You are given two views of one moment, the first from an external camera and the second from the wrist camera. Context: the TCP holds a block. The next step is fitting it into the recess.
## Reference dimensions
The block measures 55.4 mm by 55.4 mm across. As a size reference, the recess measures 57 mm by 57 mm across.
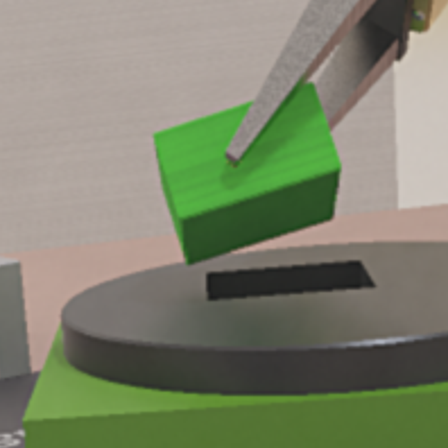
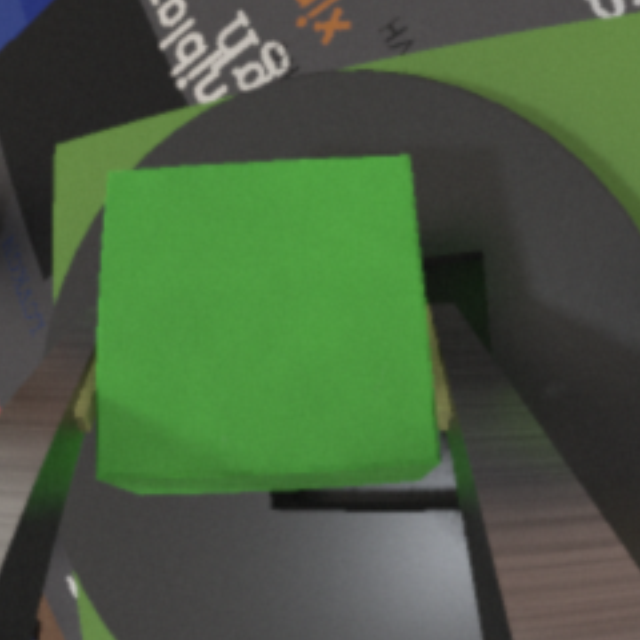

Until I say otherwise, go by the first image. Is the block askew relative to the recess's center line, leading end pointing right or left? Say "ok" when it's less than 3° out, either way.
Right
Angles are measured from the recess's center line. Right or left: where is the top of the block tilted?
left
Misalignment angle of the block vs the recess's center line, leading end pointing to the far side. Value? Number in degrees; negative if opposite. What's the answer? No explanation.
-26
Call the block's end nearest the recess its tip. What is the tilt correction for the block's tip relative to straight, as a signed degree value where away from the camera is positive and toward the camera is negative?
+26°
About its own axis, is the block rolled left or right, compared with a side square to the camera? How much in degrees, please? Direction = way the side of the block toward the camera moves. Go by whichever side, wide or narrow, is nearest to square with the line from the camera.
6° right
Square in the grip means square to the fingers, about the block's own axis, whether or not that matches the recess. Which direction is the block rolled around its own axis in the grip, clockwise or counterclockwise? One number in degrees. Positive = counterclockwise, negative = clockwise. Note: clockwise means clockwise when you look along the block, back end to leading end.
3
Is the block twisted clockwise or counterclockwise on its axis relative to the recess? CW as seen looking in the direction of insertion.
Counterclockwise
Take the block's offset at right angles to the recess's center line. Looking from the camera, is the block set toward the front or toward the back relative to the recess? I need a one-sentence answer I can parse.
It is set toward the front.
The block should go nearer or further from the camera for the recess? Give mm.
Further, 12 mm.
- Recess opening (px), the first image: (286, 279)
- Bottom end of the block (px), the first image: (260, 220)
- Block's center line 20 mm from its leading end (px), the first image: (243, 167)
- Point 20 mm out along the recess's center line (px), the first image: (283, 223)
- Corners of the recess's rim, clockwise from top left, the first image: (205, 272), (360, 259), (377, 287), (206, 301)
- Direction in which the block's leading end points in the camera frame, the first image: [0.27, 0.94, -0.19]
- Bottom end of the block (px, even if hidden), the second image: (272, 356)
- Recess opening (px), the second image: (370, 389)
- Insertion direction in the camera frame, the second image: [0.35, 0.09, 0.93]
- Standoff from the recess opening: 23 mm
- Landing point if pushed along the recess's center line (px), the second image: (322, 356)
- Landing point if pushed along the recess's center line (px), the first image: (264, 287)
